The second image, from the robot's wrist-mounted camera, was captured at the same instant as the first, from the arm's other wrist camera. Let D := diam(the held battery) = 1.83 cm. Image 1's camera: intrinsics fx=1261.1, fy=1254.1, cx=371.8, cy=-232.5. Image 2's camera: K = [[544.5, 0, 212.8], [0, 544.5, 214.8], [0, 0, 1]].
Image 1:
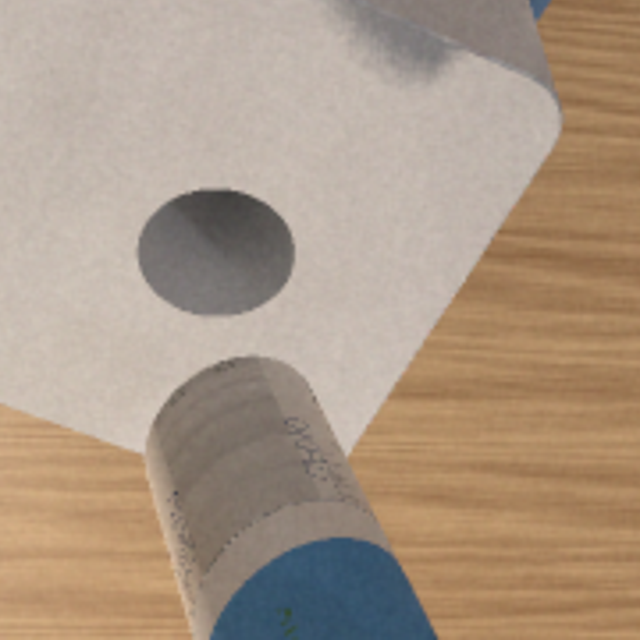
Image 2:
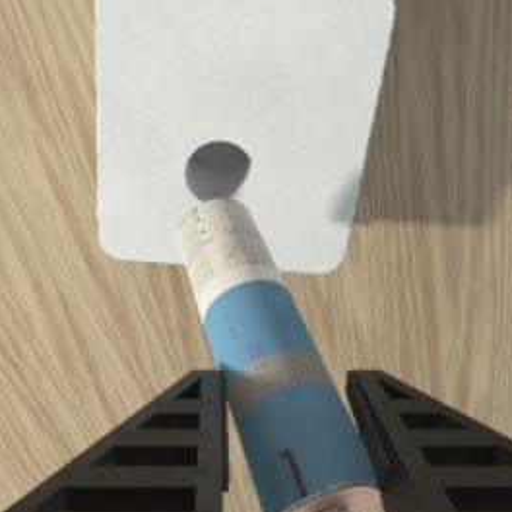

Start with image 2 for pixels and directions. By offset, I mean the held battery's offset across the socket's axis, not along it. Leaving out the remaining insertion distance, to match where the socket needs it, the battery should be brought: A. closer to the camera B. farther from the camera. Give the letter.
A
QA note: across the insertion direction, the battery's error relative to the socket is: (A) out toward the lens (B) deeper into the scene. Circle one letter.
B
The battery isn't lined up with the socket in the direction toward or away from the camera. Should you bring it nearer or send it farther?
Nearer
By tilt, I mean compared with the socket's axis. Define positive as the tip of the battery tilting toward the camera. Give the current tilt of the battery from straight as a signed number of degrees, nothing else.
15
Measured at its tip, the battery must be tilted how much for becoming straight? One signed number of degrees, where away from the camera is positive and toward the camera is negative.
+15°
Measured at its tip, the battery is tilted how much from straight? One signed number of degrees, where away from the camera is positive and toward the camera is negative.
-15°
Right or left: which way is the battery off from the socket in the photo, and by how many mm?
Left, 1 mm
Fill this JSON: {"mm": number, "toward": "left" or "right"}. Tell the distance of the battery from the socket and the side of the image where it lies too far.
{"mm": 1, "toward": "left"}
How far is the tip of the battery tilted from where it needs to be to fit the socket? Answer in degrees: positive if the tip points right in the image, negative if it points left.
-15°
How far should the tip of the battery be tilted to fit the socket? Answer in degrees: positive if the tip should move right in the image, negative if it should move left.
+15°
